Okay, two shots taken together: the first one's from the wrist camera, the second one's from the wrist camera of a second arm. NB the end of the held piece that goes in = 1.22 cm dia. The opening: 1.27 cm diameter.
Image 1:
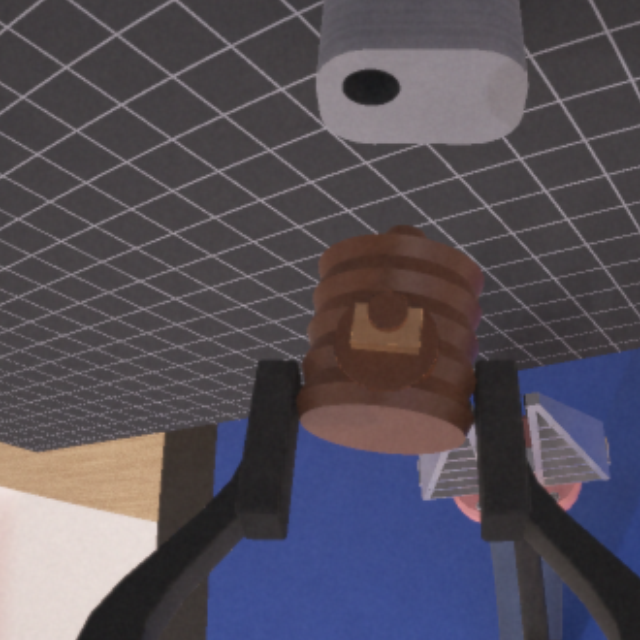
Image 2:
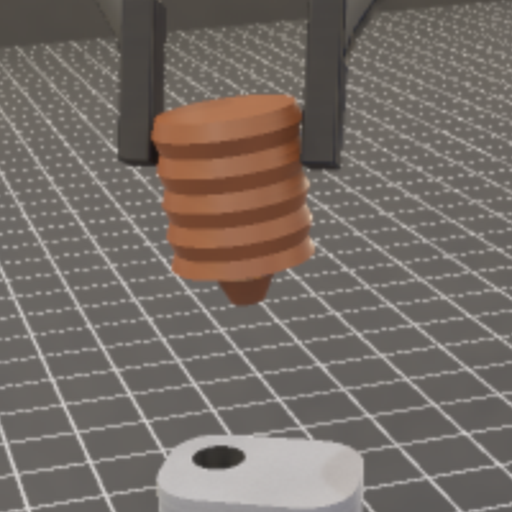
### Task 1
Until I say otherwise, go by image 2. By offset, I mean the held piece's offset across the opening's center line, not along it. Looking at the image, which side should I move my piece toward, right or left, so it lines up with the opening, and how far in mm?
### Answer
Left, 7.9 mm
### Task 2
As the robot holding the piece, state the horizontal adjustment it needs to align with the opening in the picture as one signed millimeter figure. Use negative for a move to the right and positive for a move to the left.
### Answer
+7.9 mm
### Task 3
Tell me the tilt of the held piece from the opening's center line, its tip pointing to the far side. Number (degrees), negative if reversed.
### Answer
-3
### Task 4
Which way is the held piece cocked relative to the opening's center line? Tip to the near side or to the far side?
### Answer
near side
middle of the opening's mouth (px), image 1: x=371, y=87
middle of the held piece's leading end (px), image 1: x=406, y=235
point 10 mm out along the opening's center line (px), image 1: x=369, y=124
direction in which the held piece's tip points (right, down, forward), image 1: [0.10, -0.92, 0.38]
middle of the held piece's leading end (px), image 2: x=248, y=300
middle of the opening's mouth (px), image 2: x=218, y=457
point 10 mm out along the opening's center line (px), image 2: x=217, y=418
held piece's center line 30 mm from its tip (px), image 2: x=230, y=155
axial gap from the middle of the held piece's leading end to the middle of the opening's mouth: 37.7 mm
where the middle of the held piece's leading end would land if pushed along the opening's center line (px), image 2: x=252, y=457
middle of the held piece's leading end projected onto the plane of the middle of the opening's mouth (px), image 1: x=407, y=83
